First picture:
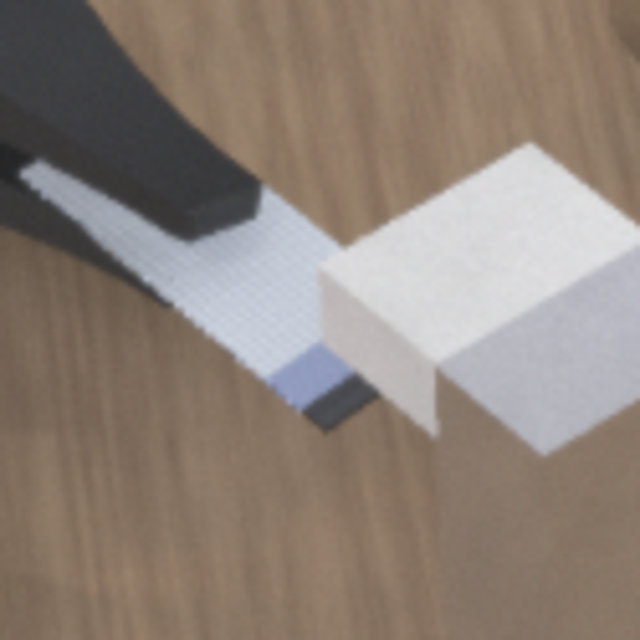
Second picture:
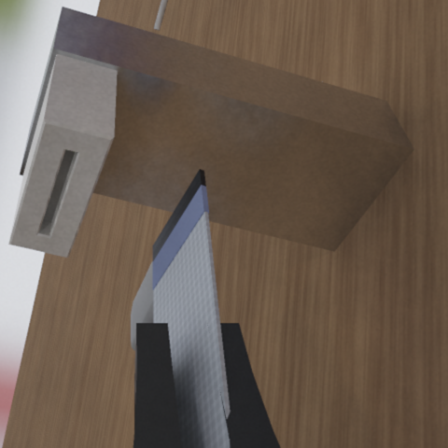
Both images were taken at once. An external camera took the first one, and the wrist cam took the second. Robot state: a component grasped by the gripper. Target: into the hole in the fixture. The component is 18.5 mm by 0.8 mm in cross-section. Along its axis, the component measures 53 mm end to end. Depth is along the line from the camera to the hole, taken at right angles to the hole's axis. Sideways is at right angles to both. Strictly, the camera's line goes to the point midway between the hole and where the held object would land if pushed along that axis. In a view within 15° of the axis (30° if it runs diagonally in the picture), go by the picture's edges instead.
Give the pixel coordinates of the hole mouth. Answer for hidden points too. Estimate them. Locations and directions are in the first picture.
(424, 240)

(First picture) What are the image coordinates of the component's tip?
(391, 386)

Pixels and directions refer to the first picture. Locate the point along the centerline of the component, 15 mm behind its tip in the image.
(301, 311)

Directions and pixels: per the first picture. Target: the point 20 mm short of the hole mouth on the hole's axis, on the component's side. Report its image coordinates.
(305, 144)

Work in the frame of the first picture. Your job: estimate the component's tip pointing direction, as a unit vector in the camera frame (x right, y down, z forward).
[0.67, 0.53, -0.53]

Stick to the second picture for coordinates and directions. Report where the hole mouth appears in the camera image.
(56, 196)

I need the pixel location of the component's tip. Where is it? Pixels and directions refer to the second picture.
(177, 210)

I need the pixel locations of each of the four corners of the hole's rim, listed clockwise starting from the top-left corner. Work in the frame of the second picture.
(65, 150), (77, 153), (49, 237), (38, 234)

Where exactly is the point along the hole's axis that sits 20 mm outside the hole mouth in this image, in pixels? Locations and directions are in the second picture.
(43, 291)

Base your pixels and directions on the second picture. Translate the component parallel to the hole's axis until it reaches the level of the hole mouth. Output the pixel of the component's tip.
(176, 205)

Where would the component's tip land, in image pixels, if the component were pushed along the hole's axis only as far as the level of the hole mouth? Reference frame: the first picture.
(398, 391)

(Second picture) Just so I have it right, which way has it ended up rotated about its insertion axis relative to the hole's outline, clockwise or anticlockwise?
Clockwise

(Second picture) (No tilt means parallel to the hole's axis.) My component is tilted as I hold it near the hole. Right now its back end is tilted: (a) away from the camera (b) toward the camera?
b

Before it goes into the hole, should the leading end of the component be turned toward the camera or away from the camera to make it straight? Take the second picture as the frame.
toward

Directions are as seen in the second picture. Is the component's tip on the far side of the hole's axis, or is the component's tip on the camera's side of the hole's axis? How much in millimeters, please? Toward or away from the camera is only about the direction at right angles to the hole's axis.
1.1 mm to the far side

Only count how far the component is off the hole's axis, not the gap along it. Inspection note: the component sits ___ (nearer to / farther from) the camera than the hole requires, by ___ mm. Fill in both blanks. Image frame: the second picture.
Farther from, 1.1 mm

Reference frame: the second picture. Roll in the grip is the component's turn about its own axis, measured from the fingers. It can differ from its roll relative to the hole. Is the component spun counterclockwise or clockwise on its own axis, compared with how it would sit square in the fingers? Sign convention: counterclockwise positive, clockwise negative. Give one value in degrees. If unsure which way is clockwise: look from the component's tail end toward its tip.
-21
